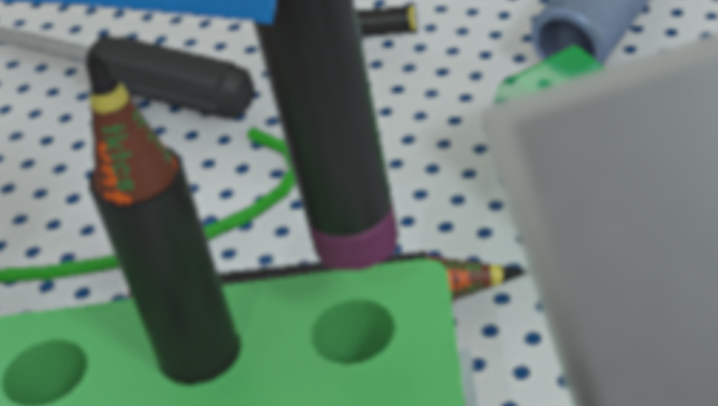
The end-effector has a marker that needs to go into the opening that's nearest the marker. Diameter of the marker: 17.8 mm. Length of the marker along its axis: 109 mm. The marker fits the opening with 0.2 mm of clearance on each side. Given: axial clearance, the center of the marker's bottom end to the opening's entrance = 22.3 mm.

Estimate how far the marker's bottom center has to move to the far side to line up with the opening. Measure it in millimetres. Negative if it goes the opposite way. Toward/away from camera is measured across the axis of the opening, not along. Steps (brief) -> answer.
Bottom at (356, 242), opening at (353, 331)
Gap along the axis ≈ 22.3 mm
Pushed straight in, it lands at (371, 315)
Its miss has a component of 11.4 px to the far side
Scale that way ≈ 3.45 px/mm
Offset = 11.4 / 3.45 = 3.3 mm
So: -3.3
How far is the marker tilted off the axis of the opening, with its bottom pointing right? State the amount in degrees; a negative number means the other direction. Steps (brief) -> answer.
Bottom at (356, 242)
50 mm back along its center line: (311, 47)
If it were straight, that would be at (315, 42)
The difference has a component of 4.8 px left
At about 5.72 px/mm, that's 4.8 / 5.72 = 0.8 mm
Its top leans asin(0.8 / 50) = 1° that way, so its bottom points right
So: 1
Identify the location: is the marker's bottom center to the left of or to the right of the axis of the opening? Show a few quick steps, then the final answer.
Bottom at (356, 242), opening at (353, 331)
Gap along the axis ≈ 22.3 mm
Pushed straight in, it lands at (371, 315)
Its miss has a component of 21.7 px right
Scale that way ≈ 4.69 px/mm
Offset = 21.7 / 4.69 = 4.6 mm
So: right
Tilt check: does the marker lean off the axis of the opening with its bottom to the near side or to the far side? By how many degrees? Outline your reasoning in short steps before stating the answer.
If it were straight, the marker would be seen about 46° from end-on
It's seen about 45° from end-on
Its top leans 46 - 45 = 1° to the near side, so its bottom points to the far side
So: far side, 1 degree
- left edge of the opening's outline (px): (310, 340)
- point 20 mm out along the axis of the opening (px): (338, 266)
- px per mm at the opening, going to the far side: 3.5
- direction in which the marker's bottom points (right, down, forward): [0.09, 0.71, 0.70]
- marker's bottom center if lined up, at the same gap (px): (336, 258)
